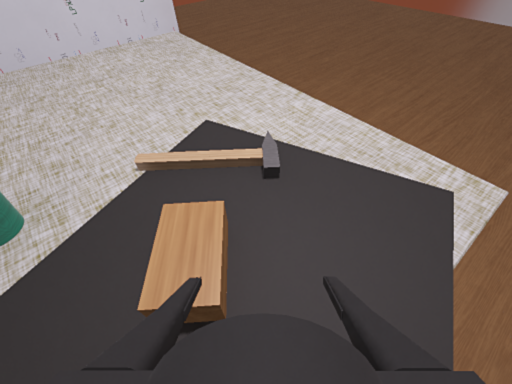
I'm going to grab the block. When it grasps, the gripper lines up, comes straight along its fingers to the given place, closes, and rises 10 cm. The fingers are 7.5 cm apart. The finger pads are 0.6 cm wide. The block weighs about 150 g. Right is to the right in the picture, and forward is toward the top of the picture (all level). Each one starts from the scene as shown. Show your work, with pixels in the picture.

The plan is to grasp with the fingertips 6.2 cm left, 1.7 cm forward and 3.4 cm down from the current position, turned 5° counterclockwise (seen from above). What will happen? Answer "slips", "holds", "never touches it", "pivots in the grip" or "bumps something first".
Open fingertips: (132, 281) and (230, 272)
Their height above the table: 4.5 cm
Way in: clear.
Between the pads: nothing. They close 0.3 cm to the side of it.
Answer: never touches it

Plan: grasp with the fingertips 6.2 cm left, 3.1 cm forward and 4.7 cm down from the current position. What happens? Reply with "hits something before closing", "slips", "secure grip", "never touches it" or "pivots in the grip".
Open fingertips: (145, 267) and (233, 267)
Their height above the table: 3.3 cm
Way in: clear.
The fingers overlap it by 1.6 cm from their tips.
Width at the pads: 6.0 cm
Once gripped, the pads press on it about 5° from head-on.
Weight: about 150 g
Center of mass: (192, 257)
The pads can hold that.
Answer: secure grip
